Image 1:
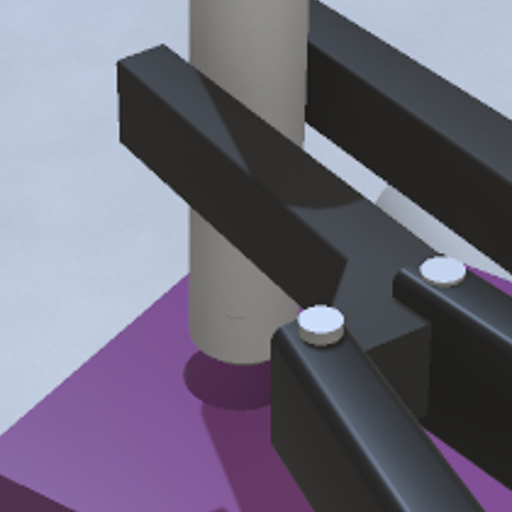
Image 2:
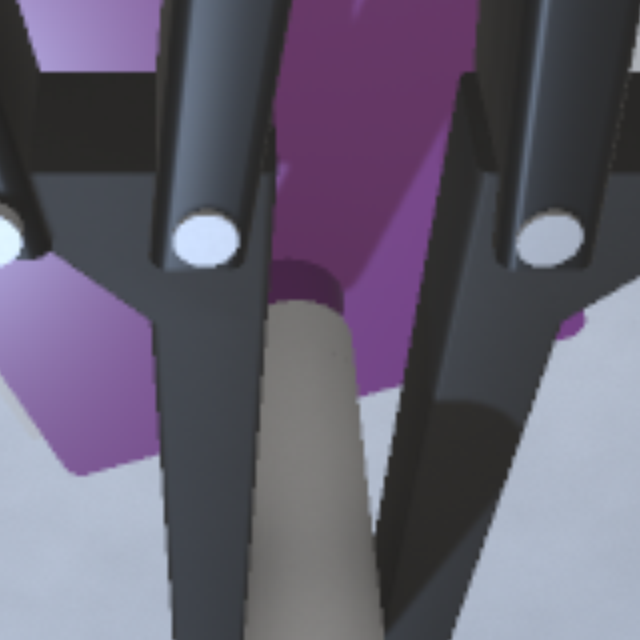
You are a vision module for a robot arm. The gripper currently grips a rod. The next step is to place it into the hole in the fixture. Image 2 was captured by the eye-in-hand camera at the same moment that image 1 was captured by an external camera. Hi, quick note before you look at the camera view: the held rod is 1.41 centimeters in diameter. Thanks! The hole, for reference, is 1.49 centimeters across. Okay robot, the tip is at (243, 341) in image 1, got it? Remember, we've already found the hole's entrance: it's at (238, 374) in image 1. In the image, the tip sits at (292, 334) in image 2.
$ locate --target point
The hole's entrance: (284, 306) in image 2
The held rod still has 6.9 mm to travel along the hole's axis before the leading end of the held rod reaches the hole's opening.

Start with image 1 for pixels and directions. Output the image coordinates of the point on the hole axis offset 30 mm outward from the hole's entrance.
(241, 191)
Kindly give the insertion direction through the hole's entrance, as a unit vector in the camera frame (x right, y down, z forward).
[0.09, 0.77, 0.63]
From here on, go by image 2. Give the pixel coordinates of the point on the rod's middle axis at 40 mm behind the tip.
(310, 598)
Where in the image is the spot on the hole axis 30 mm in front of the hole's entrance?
(298, 485)
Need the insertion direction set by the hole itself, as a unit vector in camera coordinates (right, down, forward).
[0.00, -0.79, 0.62]
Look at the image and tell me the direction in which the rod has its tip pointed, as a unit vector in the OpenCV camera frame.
[0.00, -0.79, 0.61]
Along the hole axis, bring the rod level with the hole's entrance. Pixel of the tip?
(289, 297)
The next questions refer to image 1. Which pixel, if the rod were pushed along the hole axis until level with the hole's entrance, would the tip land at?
(242, 381)
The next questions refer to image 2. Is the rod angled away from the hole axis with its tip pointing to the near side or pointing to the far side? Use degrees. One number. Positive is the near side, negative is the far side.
0
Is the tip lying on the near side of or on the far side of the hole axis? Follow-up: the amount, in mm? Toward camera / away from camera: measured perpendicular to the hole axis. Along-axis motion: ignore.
Near side, 1 mm
